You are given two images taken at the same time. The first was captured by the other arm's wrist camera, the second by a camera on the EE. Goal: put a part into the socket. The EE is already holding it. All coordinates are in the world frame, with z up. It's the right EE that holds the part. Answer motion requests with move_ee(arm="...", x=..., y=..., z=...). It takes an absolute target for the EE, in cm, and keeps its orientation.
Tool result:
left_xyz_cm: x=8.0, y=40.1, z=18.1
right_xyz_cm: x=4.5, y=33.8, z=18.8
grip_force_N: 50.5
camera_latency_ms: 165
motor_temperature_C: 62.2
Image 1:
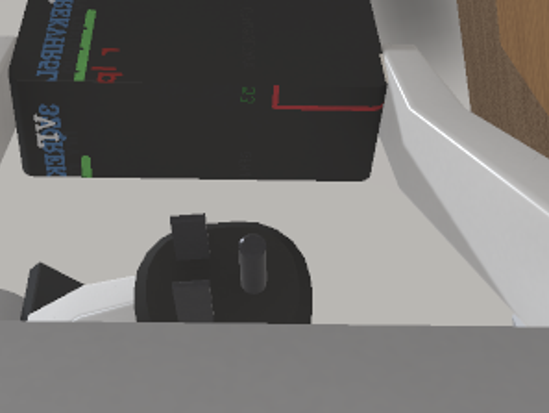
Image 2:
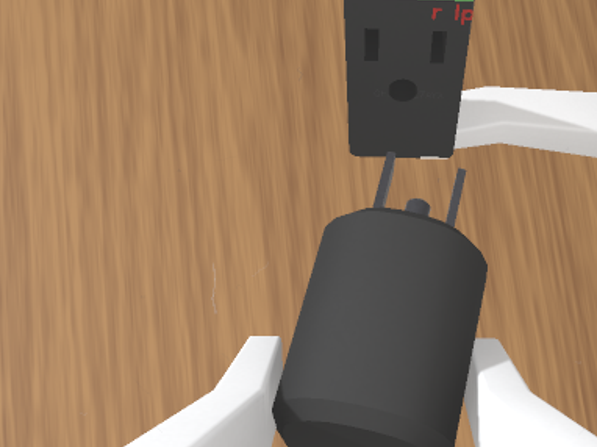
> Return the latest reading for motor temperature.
62.2 C
